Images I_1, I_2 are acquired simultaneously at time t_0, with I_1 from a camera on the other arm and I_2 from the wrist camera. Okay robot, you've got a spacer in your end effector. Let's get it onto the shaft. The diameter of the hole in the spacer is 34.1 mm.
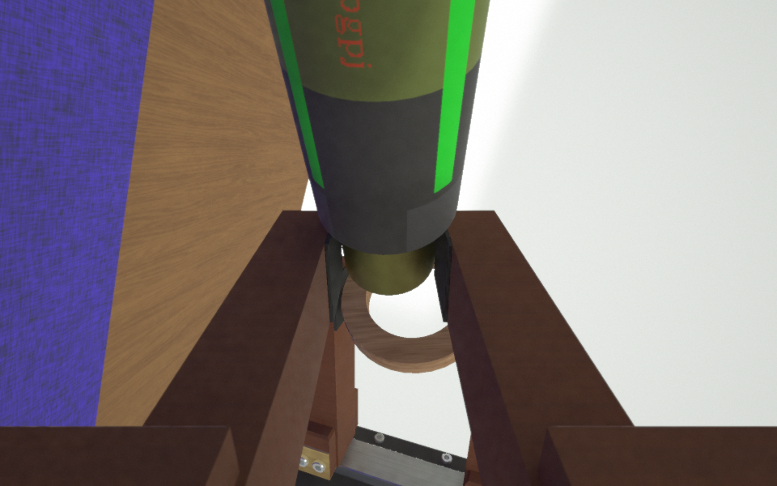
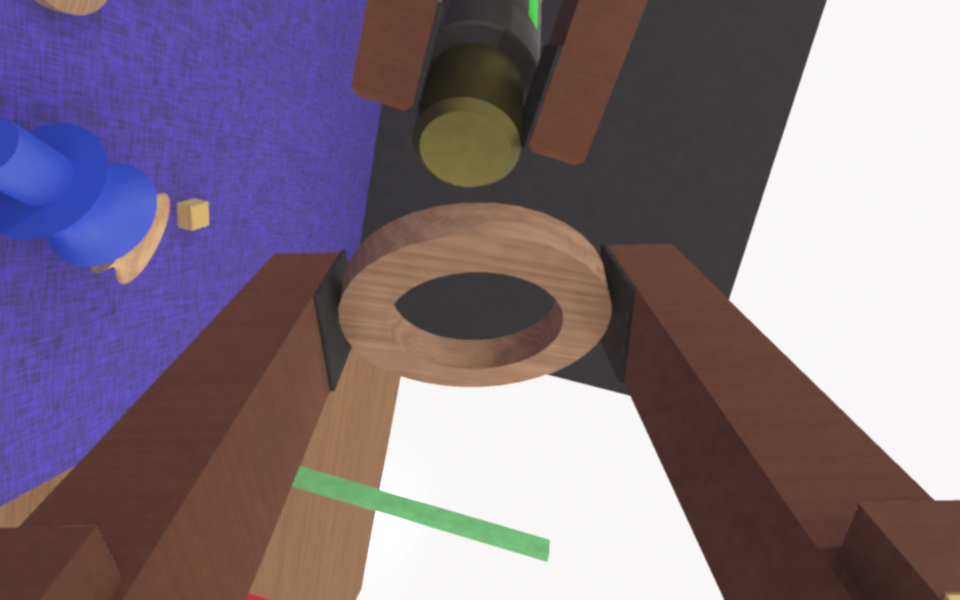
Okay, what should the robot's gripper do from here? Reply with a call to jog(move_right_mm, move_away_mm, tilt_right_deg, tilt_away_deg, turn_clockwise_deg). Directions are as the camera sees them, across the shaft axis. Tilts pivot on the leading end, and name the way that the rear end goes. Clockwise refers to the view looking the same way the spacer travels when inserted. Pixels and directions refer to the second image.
jog(-5.9, -9.2, -6, 1, 0)
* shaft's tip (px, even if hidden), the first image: [389, 260]
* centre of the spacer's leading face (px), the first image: [413, 293]
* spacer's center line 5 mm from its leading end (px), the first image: [414, 300]
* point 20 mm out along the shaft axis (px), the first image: [391, 295]
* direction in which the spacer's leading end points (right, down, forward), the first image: [-0.12, -0.62, -0.78]
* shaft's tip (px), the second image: [465, 151]
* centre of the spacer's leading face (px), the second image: [474, 296]
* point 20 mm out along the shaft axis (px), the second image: [456, 215]
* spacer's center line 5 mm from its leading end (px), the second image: [475, 316]
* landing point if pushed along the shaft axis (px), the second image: [486, 185]
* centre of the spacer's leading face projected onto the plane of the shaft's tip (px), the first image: [415, 237]
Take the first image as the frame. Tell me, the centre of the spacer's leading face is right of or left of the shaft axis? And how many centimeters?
0.73 cm right
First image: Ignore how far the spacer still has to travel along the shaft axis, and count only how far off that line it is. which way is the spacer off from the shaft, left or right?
right
